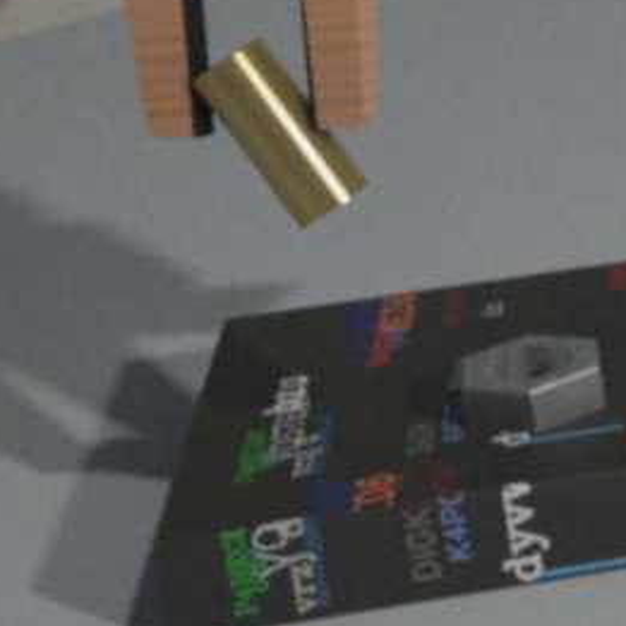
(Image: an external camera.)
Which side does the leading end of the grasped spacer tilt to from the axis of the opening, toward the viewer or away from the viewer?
toward
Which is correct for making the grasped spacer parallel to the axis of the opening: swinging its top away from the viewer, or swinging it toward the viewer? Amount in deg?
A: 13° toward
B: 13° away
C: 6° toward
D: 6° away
A
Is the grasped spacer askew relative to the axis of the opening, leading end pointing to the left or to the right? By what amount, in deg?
26° right
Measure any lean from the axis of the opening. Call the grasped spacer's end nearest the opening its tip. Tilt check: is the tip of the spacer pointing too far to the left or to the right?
right
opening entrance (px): (529, 362)
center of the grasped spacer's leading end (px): (335, 205)
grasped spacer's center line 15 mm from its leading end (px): (274, 124)
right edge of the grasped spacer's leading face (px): (369, 182)
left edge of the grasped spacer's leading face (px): (301, 229)
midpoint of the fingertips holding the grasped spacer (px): (262, 132)
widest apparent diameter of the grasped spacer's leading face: 83 px
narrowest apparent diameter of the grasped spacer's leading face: 4 px
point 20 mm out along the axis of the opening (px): (511, 240)
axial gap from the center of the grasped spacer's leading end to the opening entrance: 28.2 mm
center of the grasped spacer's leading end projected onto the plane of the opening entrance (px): (364, 379)
